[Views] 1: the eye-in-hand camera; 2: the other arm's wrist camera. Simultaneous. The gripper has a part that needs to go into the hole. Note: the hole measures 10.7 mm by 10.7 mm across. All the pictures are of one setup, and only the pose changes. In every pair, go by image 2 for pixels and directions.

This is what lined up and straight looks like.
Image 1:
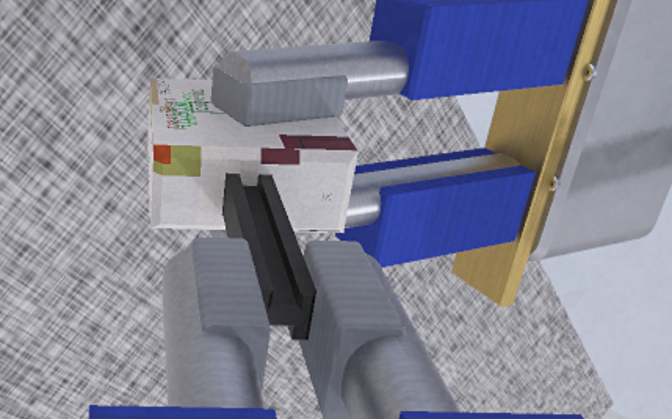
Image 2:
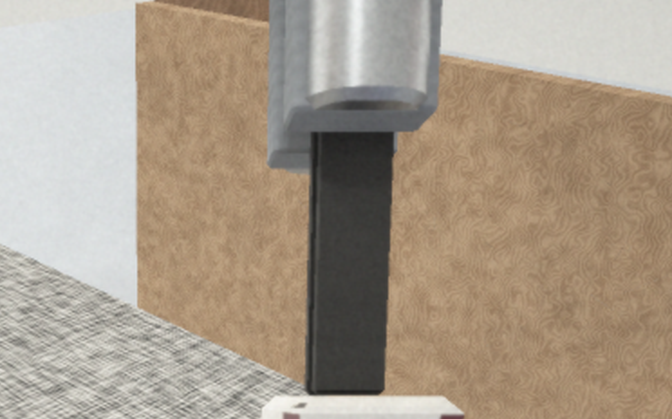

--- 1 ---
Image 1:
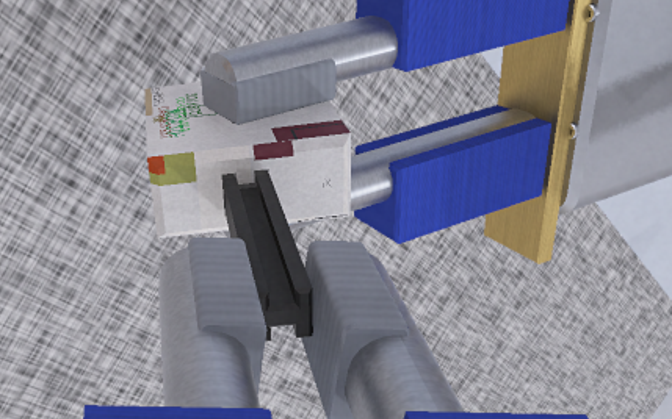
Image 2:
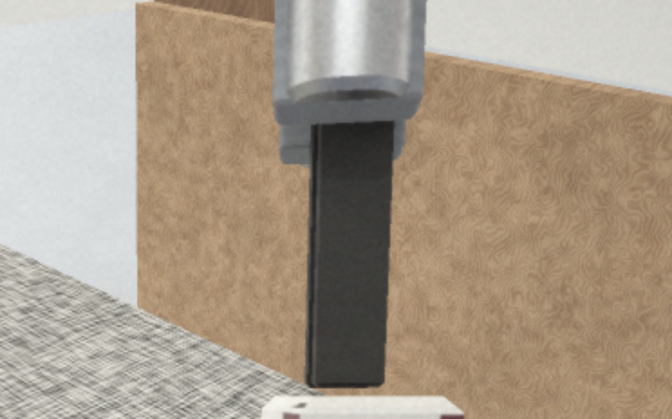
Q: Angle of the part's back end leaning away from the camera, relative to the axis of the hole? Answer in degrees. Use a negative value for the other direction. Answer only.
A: 0
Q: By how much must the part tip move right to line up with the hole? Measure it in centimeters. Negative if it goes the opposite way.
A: 0.00
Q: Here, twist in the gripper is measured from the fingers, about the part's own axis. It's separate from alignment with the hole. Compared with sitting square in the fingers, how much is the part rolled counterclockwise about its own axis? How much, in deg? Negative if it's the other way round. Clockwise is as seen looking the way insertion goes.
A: 9
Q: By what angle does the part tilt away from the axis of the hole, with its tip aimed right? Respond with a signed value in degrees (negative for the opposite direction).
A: 0

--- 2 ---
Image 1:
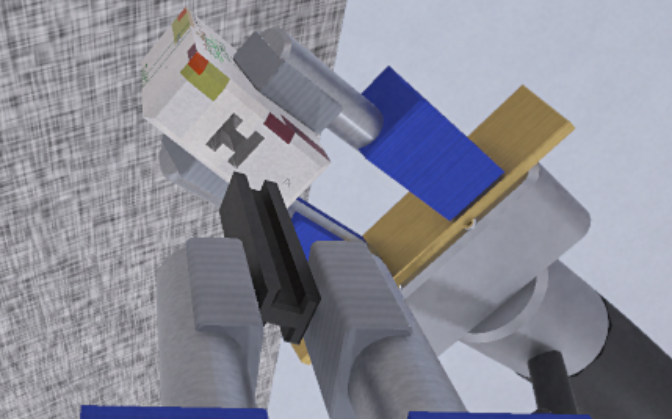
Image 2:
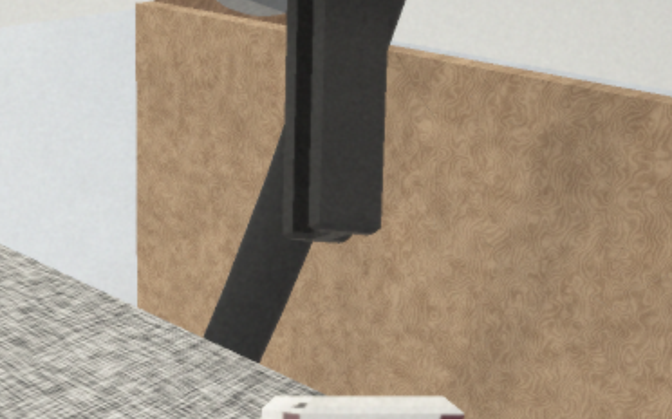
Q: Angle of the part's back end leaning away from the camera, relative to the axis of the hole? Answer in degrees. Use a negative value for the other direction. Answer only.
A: 0
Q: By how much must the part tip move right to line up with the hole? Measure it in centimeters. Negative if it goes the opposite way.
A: 0.25
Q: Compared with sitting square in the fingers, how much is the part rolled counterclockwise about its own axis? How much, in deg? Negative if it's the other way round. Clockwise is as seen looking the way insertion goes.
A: -14
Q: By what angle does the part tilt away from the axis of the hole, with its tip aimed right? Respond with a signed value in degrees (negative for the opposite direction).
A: 0

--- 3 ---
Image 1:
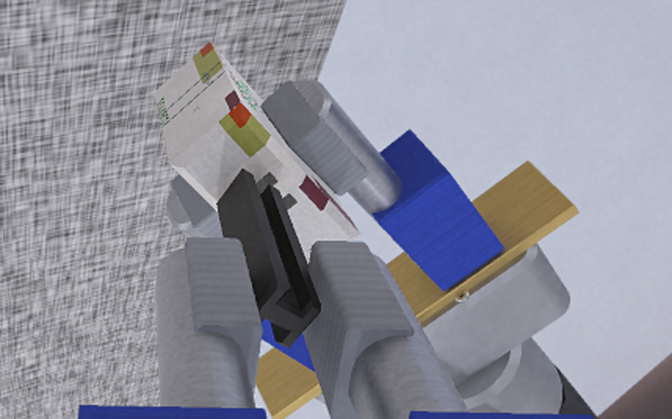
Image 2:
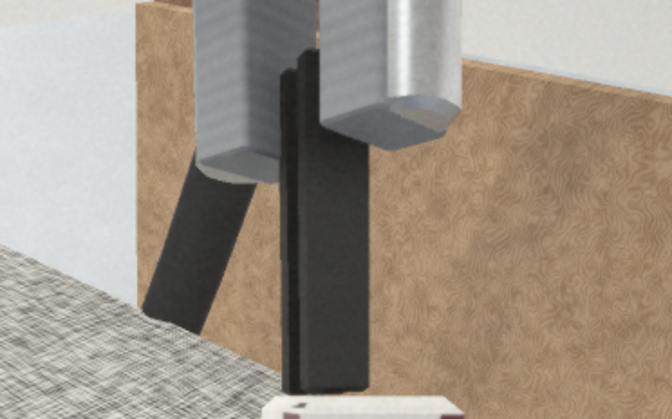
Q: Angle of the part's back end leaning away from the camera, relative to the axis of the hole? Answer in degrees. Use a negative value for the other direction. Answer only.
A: 2
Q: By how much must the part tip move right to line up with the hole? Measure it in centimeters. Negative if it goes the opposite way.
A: 0.28
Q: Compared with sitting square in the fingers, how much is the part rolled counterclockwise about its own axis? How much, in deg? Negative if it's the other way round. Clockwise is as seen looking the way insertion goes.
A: -30
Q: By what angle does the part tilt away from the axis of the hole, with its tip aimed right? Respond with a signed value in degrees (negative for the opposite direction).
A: 2
